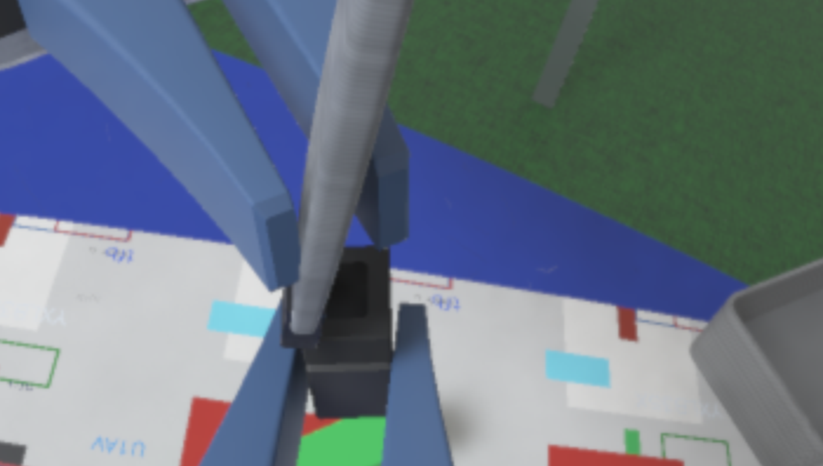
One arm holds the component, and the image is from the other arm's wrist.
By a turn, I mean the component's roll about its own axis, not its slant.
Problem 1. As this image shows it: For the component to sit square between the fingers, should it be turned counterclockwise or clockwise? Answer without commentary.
Counterclockwise
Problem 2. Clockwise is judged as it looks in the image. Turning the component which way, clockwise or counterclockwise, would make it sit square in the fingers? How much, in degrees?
24 deg counterclockwise
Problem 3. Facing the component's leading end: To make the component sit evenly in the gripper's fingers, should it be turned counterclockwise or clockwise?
Clockwise
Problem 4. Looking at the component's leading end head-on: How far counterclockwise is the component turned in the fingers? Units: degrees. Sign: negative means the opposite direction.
+24
